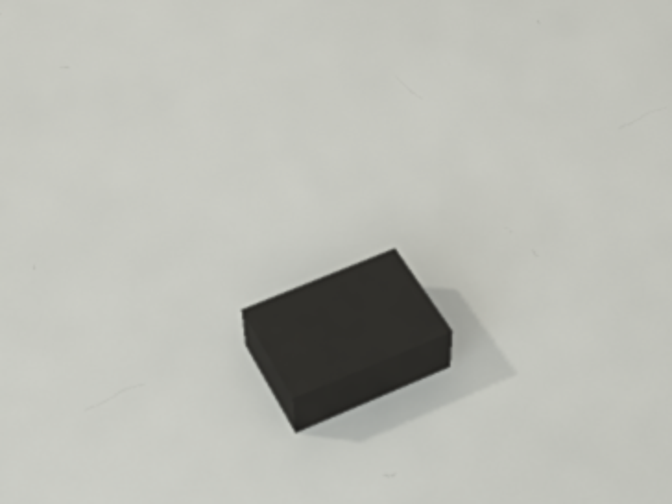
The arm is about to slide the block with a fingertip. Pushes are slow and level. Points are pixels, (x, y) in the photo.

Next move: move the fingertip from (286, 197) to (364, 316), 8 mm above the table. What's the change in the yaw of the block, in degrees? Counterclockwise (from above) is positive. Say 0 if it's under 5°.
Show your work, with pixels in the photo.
In the photo, it goes mostly down.
The center of mass is at (346, 338).
The push's line passes right of the center of mass.
Pushing down, right of the center of mass, turns it clockwise.
Answer: -41
